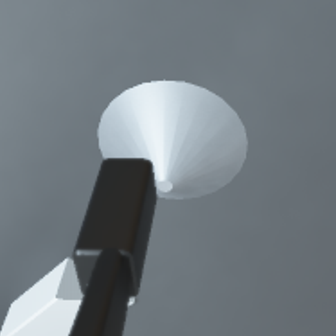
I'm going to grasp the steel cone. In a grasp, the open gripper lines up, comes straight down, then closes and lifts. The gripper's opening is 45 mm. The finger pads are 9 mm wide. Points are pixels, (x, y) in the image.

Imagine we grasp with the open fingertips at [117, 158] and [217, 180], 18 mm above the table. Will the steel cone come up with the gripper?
No
